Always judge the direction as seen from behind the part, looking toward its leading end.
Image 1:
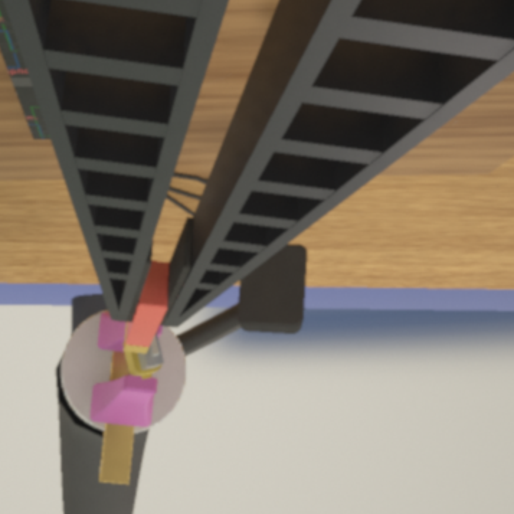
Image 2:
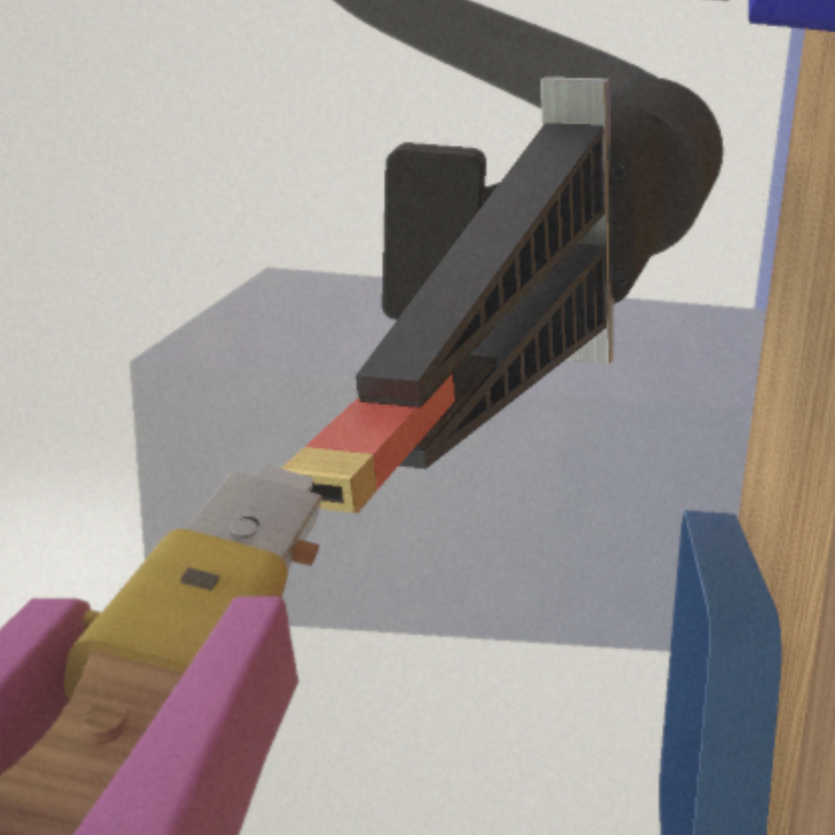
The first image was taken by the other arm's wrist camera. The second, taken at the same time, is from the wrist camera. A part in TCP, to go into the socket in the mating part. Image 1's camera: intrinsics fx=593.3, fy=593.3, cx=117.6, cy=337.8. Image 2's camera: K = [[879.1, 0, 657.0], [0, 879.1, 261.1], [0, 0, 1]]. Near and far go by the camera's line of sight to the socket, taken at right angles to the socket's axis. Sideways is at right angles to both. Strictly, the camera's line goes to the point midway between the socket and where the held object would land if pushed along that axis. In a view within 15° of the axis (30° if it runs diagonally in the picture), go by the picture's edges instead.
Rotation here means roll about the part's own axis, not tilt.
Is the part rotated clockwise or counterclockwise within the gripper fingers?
clockwise

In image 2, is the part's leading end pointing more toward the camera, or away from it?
away
